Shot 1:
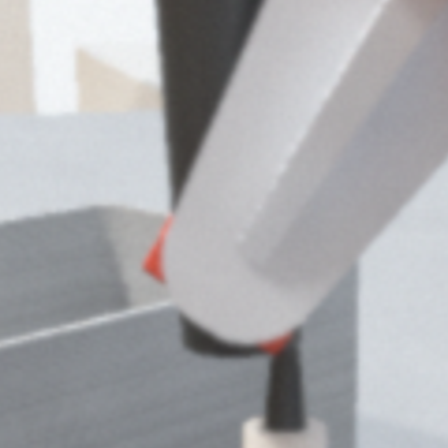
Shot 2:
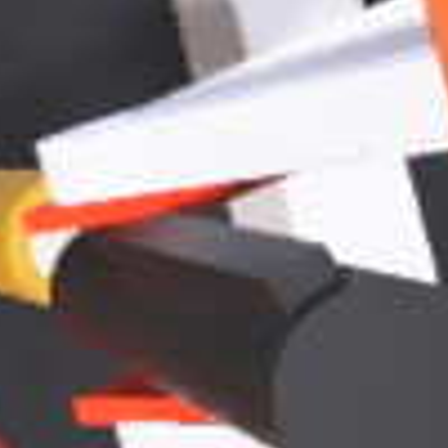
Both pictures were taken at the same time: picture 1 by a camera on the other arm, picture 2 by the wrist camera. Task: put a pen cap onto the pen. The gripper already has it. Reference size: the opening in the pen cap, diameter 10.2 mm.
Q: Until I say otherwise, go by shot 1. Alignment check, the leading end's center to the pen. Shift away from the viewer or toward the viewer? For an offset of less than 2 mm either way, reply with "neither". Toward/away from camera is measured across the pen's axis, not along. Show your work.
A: Shot 1: leading end at (242, 341), pen at (285, 343)
Shot 2: leading end at (120, 286), pen at (160, 252)
Let g be the gap along the axis, d the offset away from shot 1's camera, and s the offset to the right in shot 1
s ≈ -4.4 mm
In shot 1 it looks 0.1 mm out along the axis: 0.97 g + 0.26 d = 0.1
In shot 2 it looks 3.4 mm across the axis (down is positive): -0.87 d - 0.49 s = 3.4
Solving: g = 0.5 mm, d = -1.4 mm
=> neither

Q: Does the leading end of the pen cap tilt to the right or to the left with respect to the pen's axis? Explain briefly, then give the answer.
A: Leading end at (242, 341)
30 mm back along its center line: (221, 33)
If it were straight, that would be at (239, 32)
The difference has a component of 17.9 px to the left
At about 10.57 px/mm, that's 17.9 / 10.57 = 1.7 mm
Its rear end leans asin(1.7 / 30) = 3° that way, so its leading end points to the right
=> Right

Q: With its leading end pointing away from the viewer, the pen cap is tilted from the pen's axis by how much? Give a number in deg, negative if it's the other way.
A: 1

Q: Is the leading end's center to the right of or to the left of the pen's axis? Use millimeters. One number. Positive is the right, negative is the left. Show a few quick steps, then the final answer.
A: Leading end at (242, 341), pen at (285, 343)
Gap along the axis ≈ 0.5 mm
Pushed straight on, it lands at (242, 346)
Its miss has a component of 42.6 px to the left
Scale that way ≈ 9.79 px/mm
Offset = 42.6 / 9.79 = 4.4 mm
=> -4.4
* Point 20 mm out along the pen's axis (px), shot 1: (285, 144)
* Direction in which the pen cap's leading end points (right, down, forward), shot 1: [0.02, 0.90, 0.44]
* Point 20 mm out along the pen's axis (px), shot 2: (260, 267)
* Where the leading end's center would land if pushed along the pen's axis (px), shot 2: (118, 285)

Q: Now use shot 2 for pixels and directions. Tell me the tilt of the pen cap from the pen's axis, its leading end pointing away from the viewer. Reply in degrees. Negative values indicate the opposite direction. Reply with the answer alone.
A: 2

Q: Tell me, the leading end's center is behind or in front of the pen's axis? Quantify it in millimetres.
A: 2.9 mm in front

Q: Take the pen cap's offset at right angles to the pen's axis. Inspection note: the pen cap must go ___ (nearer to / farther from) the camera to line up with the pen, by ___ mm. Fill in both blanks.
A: Farther from, 2.9 mm
